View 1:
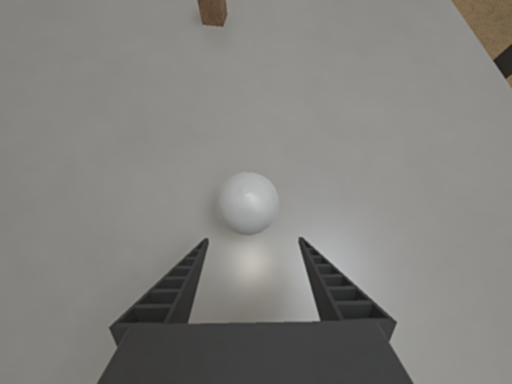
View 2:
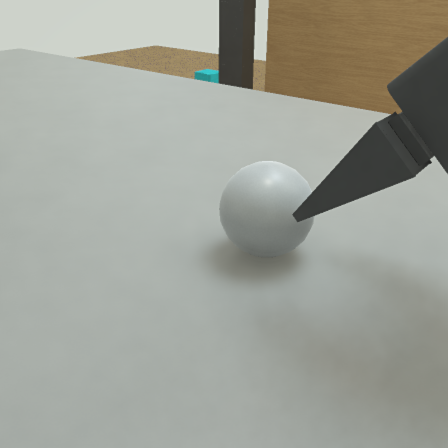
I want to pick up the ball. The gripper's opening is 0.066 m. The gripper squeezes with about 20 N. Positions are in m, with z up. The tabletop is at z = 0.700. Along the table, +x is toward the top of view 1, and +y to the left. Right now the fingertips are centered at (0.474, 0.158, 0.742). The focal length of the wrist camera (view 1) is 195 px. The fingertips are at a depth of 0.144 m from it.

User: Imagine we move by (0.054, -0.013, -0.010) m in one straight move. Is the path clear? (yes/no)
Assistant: no
